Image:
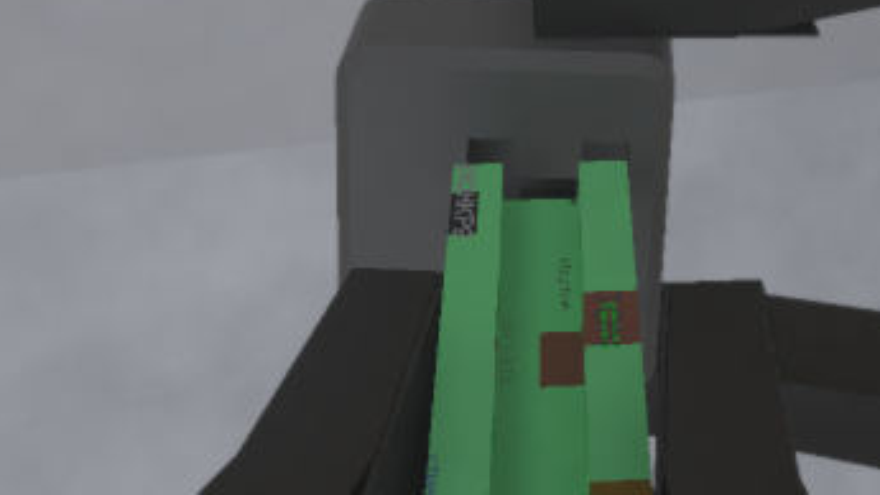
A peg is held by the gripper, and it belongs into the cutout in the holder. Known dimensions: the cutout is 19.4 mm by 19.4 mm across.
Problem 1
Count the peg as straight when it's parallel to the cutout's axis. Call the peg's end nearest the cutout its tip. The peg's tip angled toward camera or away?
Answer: toward
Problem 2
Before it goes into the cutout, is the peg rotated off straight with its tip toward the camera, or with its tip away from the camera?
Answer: It's rotated with its tip toward the camera.
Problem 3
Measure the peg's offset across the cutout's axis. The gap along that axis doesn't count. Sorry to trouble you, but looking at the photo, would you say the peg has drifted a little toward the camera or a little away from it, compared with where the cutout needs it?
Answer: toward
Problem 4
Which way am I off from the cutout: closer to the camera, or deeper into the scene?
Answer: Closer to the camera.
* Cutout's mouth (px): [546, 210]
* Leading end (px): [540, 222]
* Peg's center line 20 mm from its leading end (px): [539, 370]
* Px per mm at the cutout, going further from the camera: 7.0
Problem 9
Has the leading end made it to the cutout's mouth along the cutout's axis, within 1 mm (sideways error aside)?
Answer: No
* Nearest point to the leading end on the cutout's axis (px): [540, 267]
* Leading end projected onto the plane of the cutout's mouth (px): [545, 167]
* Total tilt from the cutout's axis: 9 deg
